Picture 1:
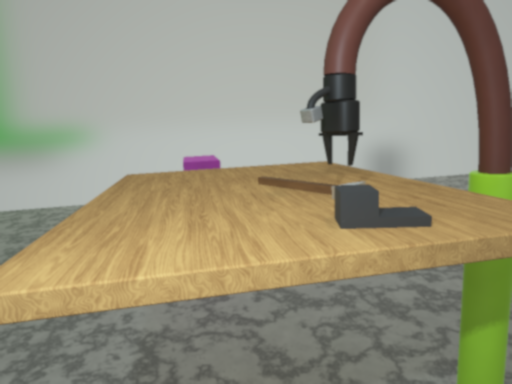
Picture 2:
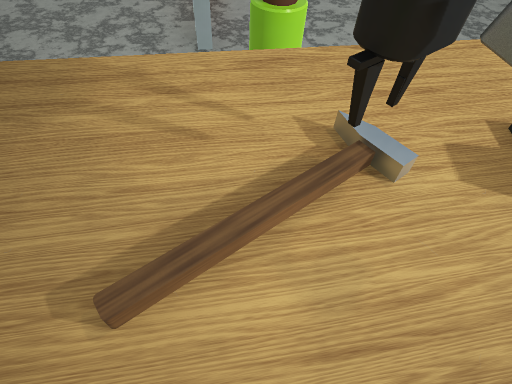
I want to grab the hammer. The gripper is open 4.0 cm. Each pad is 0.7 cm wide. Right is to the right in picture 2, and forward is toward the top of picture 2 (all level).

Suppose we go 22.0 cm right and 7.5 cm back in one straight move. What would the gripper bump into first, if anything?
Nothing
